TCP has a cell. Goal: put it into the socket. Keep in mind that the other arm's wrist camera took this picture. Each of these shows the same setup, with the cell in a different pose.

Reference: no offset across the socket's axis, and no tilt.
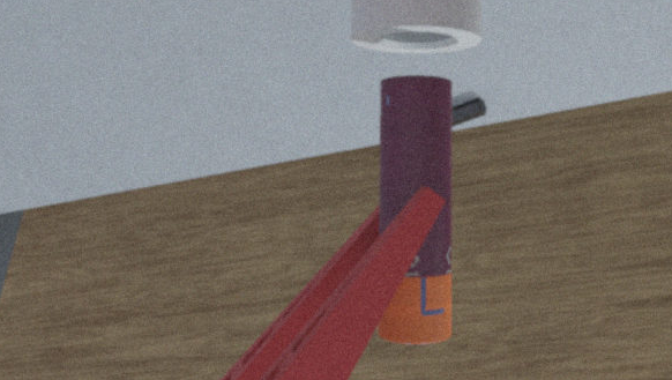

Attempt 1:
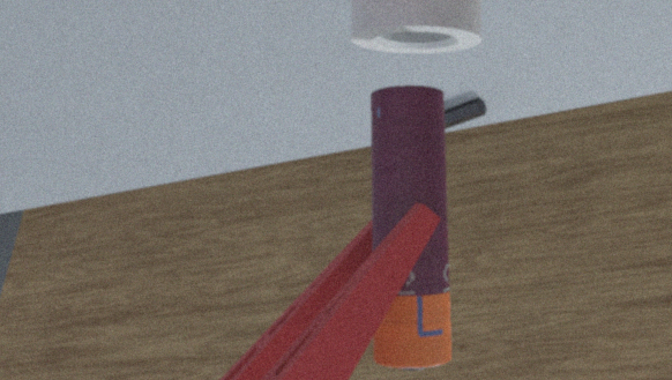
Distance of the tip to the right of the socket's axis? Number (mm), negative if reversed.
-1.7
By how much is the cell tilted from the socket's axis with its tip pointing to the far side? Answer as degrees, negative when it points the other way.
+4
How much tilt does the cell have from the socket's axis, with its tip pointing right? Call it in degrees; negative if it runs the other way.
-1
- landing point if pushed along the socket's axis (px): (407, 37)

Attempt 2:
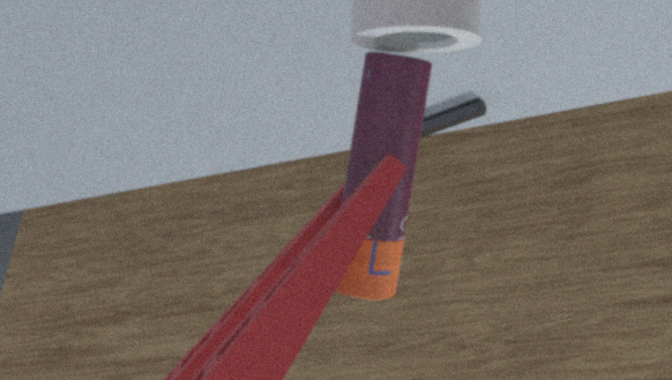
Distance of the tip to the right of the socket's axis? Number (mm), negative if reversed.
-3.5
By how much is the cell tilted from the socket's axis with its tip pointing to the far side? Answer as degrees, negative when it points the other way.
-6
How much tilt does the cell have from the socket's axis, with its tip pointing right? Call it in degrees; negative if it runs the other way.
+9
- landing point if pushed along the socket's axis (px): (399, 46)

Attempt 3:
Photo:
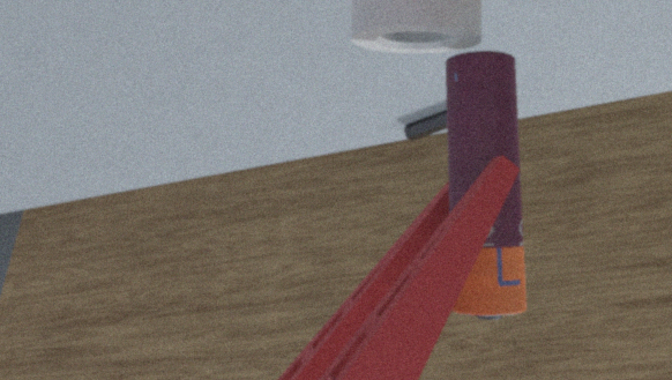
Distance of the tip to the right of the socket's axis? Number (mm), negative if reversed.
+13.0
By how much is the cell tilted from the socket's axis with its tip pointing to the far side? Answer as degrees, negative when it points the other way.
+5
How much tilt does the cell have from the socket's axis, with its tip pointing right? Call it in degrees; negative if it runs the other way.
-2
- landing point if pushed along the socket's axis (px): (480, 44)
